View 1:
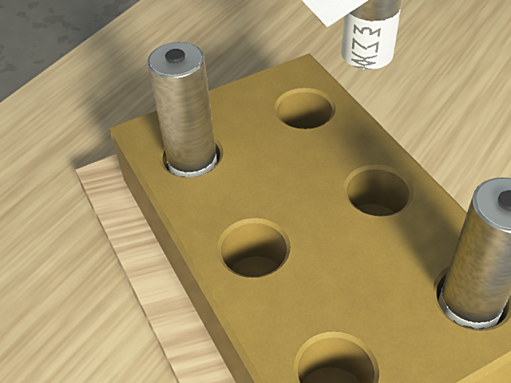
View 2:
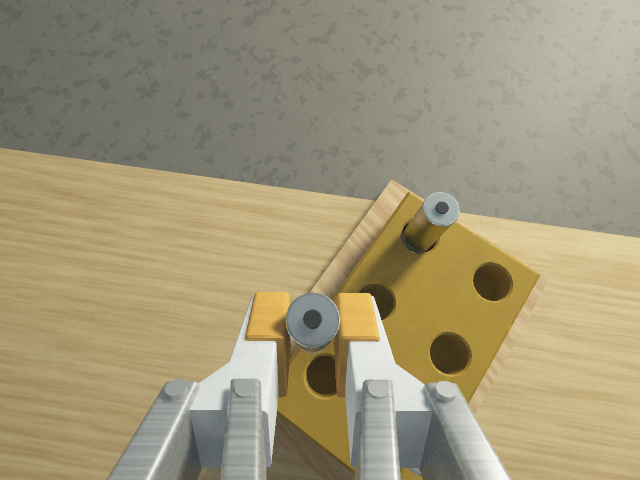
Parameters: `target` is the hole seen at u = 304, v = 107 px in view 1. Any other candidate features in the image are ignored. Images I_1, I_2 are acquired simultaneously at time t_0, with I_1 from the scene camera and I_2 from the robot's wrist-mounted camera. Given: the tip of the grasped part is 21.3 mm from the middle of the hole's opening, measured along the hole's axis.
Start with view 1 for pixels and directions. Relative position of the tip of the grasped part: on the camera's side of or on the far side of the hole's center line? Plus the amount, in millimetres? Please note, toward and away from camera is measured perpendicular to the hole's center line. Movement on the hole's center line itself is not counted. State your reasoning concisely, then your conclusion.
Leading end at [367, 53], hole at [304, 107]
Gap along the axis ≈ 21.3 mm
Pushed straight in, it lands at [360, 111]
Its miss has a component of 0.6 px towards the camera
Scale that way ≈ 2.23 px/mm
Offset = 0.6 / 2.23 = 0.3 mm
=> Camera's side, 0.3 mm
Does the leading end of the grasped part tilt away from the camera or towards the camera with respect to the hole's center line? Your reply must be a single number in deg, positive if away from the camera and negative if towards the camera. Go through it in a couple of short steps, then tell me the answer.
If it were straight, the grasped part would be seen about 53° from end-on
It's seen about 52° from end-on
Its rear end leans 53 - 52 = 1° towards the camera, so its leading end points away from the camera
=> 1
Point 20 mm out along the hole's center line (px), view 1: [306, 54]
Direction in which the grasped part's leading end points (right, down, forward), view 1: [0.04, 0.64, 0.76]
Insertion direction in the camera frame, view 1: [0.04, 0.65, 0.76]
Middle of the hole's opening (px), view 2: [325, 376]
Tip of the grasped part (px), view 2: [312, 333]
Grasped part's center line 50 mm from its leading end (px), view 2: [312, 319]
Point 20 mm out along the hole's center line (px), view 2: [326, 377]
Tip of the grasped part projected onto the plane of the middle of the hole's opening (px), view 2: [313, 337]
